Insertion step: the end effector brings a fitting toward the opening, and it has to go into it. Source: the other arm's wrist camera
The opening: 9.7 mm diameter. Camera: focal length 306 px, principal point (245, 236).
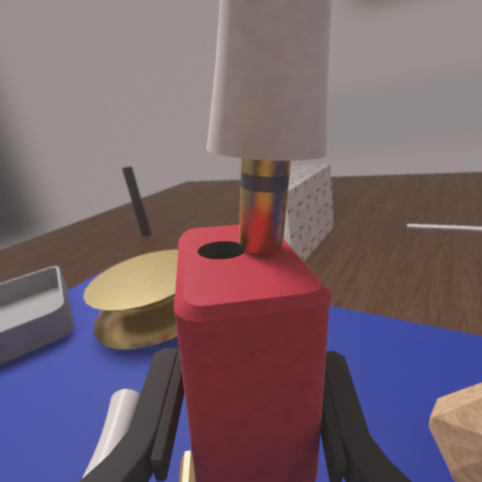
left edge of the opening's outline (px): (198, 250)
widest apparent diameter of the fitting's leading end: 42 px
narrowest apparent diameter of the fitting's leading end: 18 px
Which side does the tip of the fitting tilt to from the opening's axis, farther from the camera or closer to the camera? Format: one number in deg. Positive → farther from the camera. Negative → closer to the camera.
3.8
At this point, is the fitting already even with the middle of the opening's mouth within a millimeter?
yes
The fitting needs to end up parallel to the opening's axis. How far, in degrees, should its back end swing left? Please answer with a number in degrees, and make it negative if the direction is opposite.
3.5
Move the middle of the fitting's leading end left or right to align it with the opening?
left
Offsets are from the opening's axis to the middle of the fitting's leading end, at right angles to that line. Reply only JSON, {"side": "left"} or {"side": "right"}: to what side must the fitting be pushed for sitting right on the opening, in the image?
{"side": "left"}
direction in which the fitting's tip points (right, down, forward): [-0.03, 0.92, 0.40]
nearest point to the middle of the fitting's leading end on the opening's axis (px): (221, 245)
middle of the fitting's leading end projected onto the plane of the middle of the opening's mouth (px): (260, 249)
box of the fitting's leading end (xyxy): [240, 236, 281, 254]
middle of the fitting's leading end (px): (260, 245)
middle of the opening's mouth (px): (222, 249)
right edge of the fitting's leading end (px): (281, 245)
